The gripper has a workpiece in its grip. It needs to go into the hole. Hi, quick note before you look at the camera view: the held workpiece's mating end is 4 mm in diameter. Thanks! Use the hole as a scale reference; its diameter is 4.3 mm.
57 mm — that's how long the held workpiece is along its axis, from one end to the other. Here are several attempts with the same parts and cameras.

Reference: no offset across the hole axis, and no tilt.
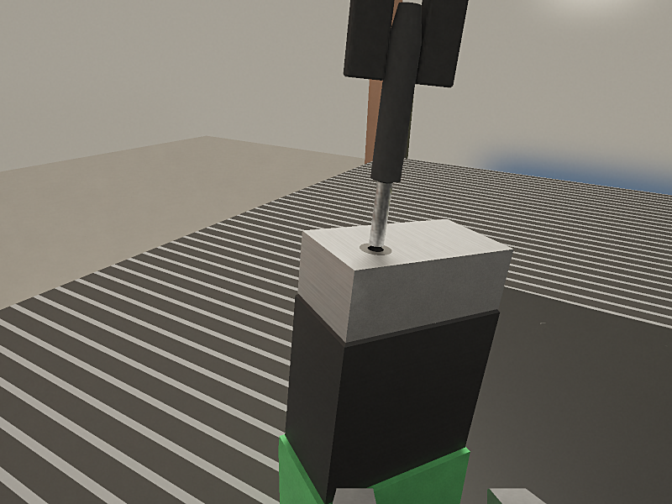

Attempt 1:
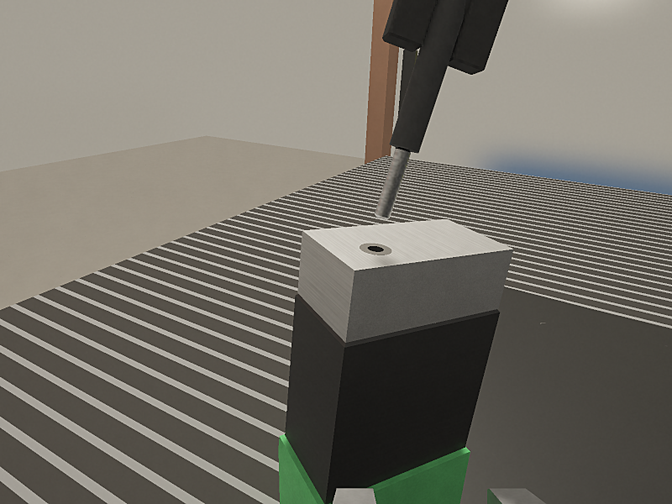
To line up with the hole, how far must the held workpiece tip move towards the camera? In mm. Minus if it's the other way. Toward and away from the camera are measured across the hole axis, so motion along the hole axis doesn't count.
-2.2
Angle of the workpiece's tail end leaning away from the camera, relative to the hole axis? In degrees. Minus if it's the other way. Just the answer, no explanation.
12

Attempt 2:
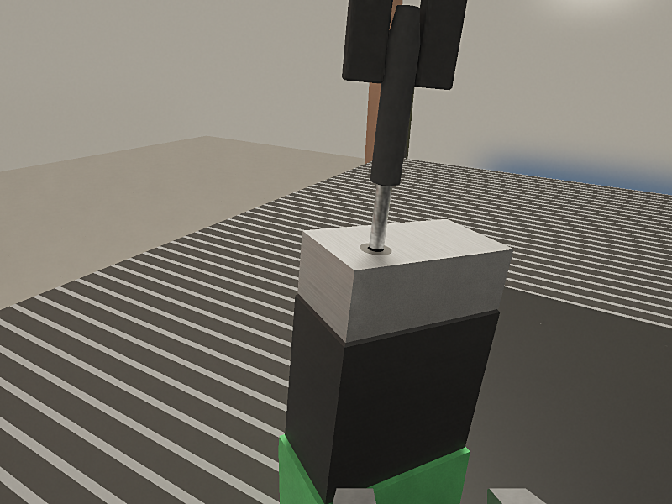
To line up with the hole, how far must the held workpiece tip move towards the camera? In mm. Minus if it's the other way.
0.0
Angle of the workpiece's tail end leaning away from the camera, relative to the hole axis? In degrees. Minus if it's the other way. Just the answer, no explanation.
-1

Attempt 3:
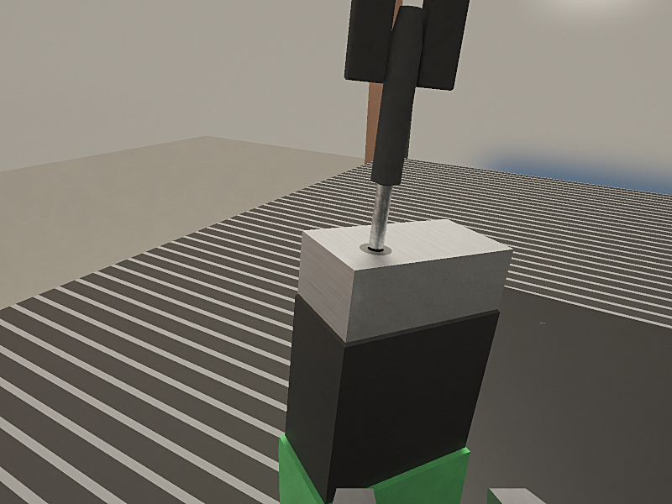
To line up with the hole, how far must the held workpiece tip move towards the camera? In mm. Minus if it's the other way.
0.0
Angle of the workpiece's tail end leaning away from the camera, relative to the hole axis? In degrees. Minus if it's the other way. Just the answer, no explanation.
0

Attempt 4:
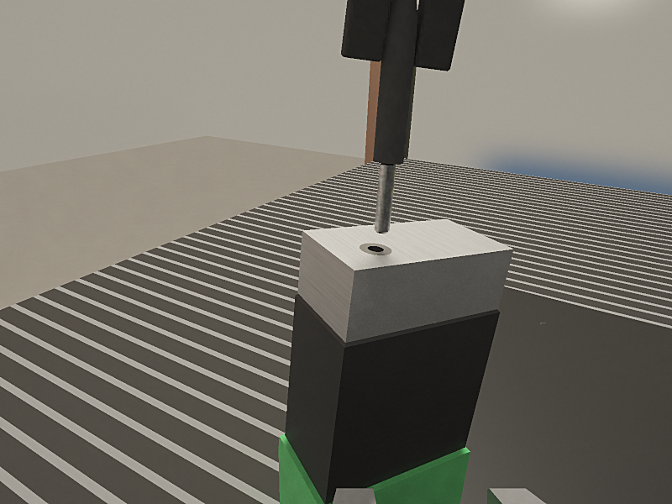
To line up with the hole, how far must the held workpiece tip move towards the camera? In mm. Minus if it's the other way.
-0.6
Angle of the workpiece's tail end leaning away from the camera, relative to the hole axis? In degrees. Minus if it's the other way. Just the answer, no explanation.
4

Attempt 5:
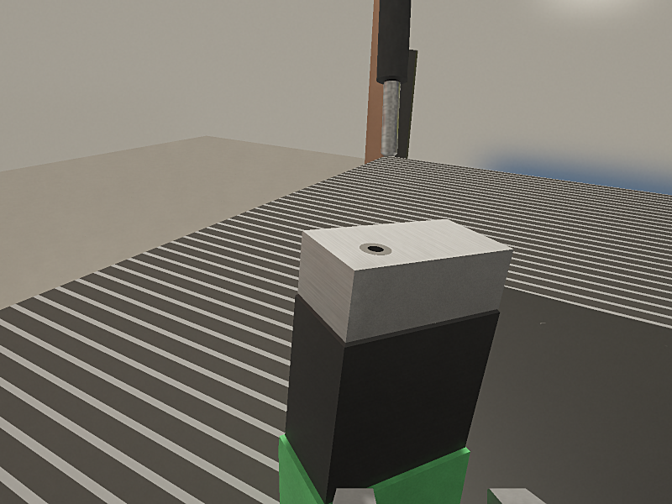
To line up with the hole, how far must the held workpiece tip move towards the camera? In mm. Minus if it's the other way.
0.0
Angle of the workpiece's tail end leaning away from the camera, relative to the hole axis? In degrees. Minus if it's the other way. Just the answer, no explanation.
17

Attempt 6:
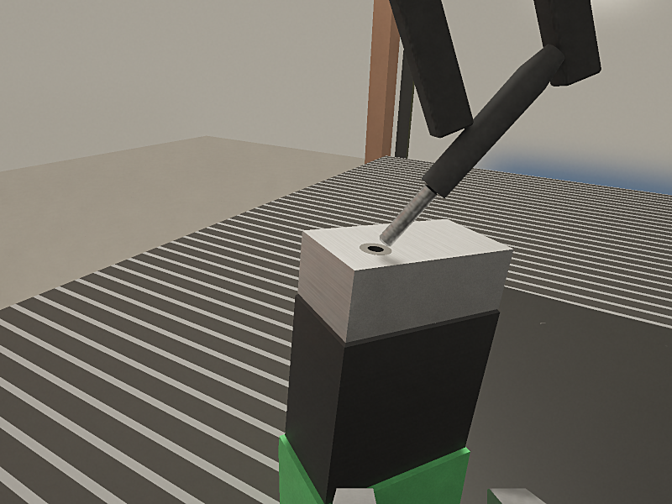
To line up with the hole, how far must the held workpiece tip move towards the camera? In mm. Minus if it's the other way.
-4.2
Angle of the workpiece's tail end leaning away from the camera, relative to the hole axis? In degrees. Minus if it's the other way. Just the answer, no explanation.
5

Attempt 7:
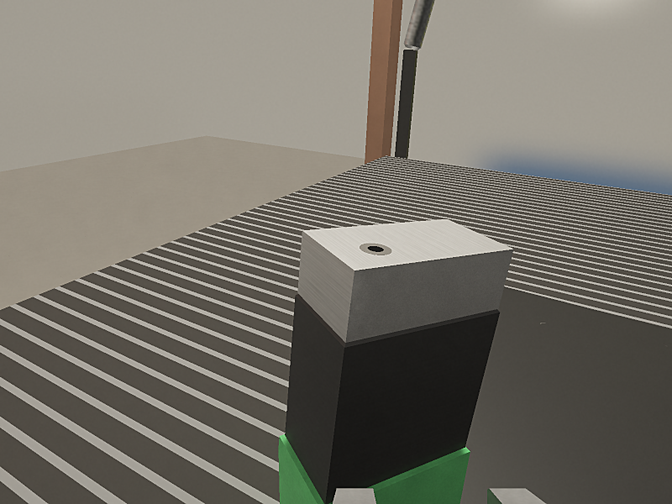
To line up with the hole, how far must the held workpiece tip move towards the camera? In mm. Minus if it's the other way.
-2.7
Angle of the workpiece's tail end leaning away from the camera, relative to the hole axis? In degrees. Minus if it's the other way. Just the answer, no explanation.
-6
